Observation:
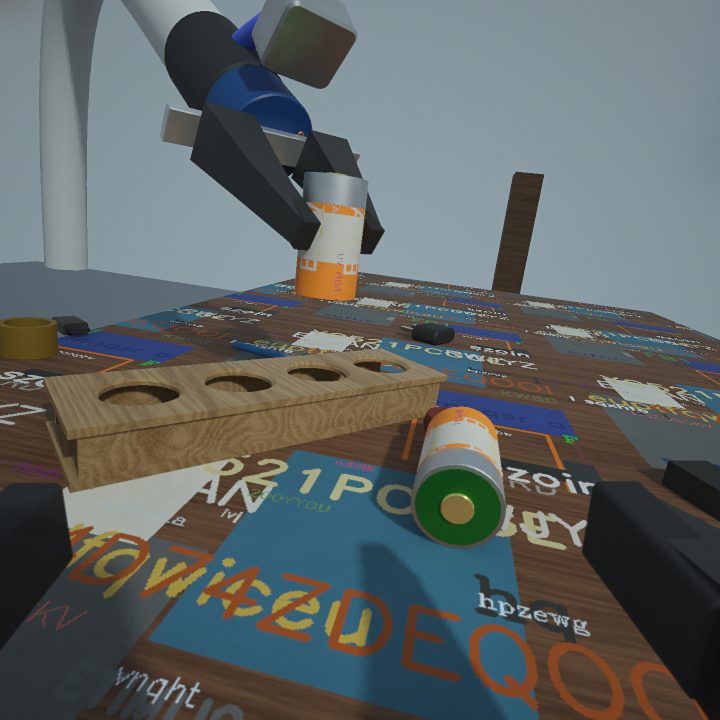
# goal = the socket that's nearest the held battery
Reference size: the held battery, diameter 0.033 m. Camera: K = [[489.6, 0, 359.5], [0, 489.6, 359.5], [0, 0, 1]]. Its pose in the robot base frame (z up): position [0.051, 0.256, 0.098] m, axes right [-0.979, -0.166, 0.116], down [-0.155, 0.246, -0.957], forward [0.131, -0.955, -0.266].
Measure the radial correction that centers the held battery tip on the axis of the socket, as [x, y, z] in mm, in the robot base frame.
[0.2, -0.1, 0.0]
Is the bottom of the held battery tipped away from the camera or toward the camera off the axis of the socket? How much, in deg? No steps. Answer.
toward, 0.3 deg
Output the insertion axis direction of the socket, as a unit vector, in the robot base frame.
[0.00, 0.00, -1.00]
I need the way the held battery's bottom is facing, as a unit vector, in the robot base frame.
[0.00, 0.01, -1.00]
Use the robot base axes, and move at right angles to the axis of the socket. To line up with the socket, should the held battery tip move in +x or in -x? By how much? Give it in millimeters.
0 mm
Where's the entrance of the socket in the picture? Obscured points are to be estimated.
(316,370)
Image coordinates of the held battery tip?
(324,295)
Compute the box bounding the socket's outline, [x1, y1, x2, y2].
[287, 362, 346, 380]
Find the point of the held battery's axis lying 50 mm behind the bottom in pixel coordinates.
(334,199)
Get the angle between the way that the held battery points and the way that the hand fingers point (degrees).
57.9 deg
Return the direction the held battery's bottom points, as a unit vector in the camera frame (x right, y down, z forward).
[-0.12, 0.96, 0.26]
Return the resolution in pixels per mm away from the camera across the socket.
0.5
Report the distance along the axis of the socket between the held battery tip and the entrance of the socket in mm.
43 mm
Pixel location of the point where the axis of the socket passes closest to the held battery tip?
(324,295)
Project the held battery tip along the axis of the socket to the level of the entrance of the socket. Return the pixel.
(317,370)
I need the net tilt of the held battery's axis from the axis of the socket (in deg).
0.4 deg
